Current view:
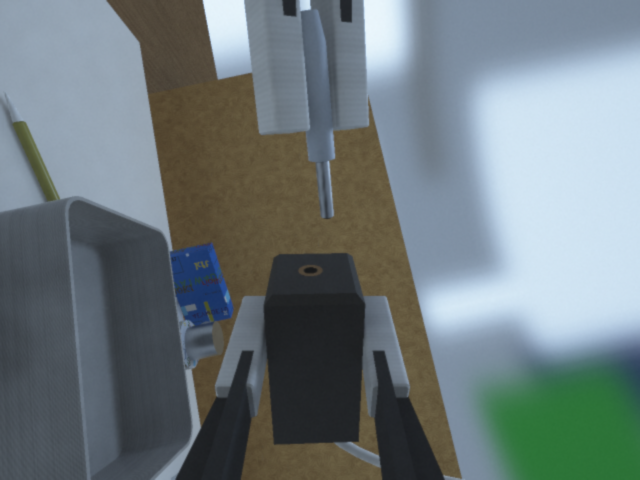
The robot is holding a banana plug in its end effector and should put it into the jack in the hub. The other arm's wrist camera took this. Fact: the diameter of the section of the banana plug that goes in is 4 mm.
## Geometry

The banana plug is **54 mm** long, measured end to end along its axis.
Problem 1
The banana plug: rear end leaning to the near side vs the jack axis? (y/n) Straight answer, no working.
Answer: yes

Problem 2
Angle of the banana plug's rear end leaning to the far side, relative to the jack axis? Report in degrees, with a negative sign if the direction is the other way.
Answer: -2

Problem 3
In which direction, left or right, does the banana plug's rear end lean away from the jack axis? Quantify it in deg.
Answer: left, 5°

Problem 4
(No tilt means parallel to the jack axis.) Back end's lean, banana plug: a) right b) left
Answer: b
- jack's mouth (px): (310, 270)
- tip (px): (327, 217)
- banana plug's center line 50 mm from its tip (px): (309, 30)
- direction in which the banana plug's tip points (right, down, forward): [0.09, 0.91, 0.41]
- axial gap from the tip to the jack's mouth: 17.9 mm
